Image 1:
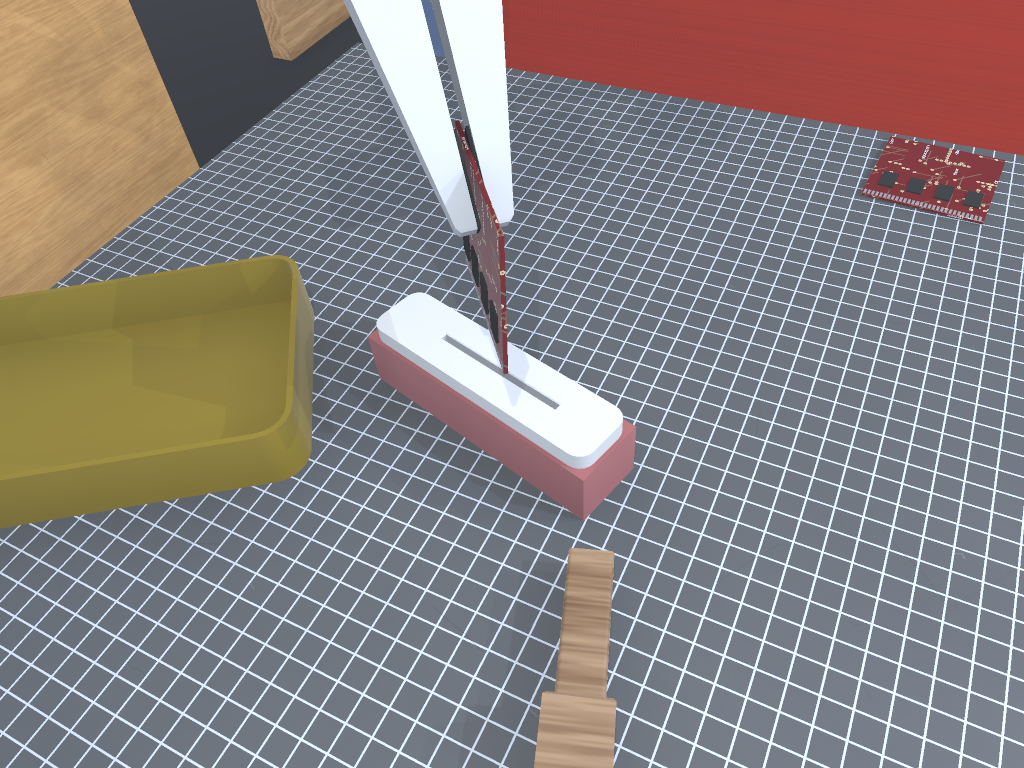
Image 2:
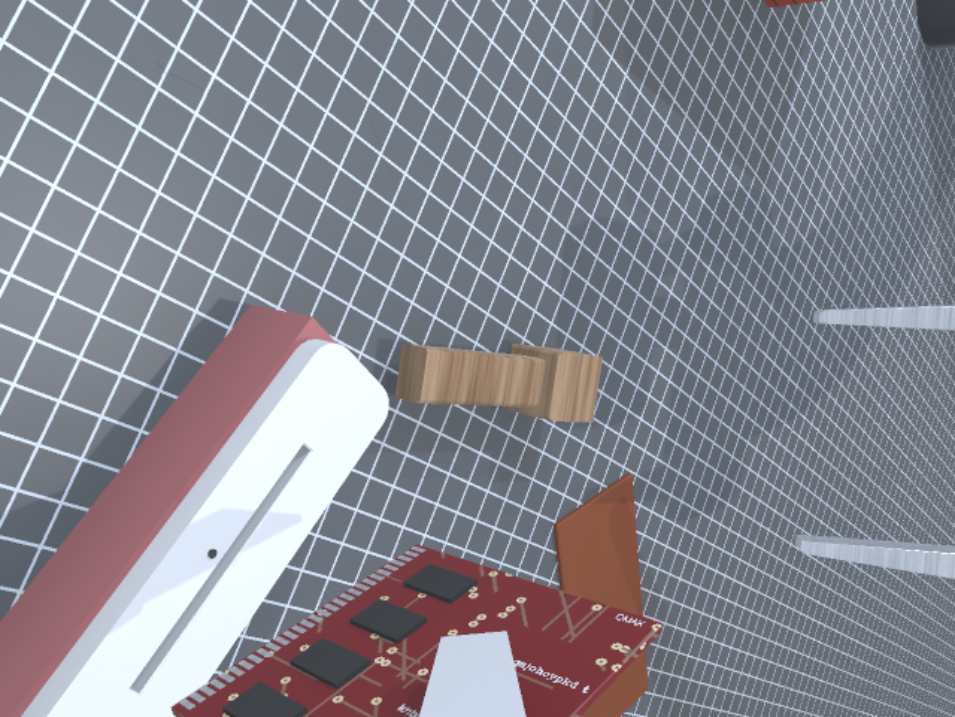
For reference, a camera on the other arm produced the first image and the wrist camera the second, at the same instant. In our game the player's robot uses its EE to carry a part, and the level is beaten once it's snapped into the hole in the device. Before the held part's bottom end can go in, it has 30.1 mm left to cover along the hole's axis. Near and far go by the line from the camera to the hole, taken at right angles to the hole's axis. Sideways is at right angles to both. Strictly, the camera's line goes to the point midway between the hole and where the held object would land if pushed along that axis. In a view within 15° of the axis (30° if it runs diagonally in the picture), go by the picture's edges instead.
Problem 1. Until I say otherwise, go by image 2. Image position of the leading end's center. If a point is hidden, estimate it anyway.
(308, 619)

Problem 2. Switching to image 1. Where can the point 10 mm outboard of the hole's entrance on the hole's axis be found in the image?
(495, 351)

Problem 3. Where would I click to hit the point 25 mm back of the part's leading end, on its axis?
(482, 261)

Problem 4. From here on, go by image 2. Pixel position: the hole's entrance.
(226, 563)

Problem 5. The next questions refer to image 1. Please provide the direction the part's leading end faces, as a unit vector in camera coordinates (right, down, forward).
[0.02, 0.63, 0.77]

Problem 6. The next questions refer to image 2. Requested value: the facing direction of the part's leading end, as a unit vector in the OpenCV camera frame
[-0.74, -0.09, 0.67]

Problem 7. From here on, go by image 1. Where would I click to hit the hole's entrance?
(497, 369)

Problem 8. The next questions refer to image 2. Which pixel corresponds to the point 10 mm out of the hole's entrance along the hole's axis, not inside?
(251, 578)

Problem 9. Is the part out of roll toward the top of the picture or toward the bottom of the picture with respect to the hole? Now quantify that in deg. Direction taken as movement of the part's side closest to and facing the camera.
33.3° up

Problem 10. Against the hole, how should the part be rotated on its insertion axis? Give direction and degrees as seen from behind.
Anticlockwise 33.3°

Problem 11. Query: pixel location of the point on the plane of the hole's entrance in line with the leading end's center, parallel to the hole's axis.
(227, 571)

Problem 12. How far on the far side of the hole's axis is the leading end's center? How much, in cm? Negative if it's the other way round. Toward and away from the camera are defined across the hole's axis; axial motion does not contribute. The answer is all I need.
0.13

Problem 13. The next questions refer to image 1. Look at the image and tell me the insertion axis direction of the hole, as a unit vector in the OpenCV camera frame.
[0.07, 0.66, 0.74]

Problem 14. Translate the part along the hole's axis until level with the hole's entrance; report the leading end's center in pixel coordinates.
(493, 370)

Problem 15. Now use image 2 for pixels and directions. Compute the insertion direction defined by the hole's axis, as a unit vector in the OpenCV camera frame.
[-0.71, -0.15, 0.69]

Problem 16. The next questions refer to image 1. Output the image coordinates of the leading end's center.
(485, 313)

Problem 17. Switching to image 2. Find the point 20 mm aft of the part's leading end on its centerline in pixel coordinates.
(377, 650)

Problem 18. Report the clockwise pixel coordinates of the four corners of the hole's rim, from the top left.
(304, 445), (311, 451), (140, 694), (130, 689)

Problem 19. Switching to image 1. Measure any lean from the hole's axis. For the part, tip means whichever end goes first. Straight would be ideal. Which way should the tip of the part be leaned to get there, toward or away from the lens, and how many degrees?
Toward the lens, 2.7°

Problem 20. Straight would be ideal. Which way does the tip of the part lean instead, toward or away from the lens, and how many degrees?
Away from the lens, 2.7°
